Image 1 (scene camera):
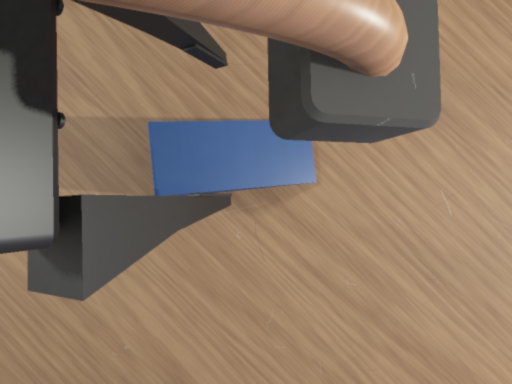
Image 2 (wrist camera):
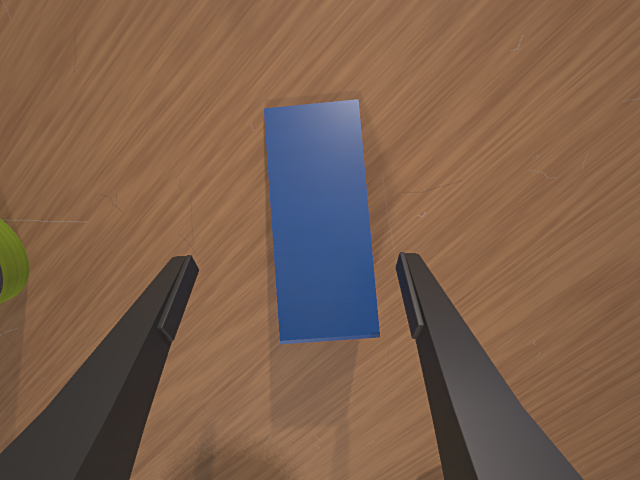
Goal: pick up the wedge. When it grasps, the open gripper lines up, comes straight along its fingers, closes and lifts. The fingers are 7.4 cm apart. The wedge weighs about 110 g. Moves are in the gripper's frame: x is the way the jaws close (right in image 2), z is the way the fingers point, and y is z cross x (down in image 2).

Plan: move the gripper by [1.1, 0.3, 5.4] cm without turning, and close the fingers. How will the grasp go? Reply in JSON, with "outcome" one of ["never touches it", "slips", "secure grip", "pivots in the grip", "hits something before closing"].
{"outcome": "secure grip"}
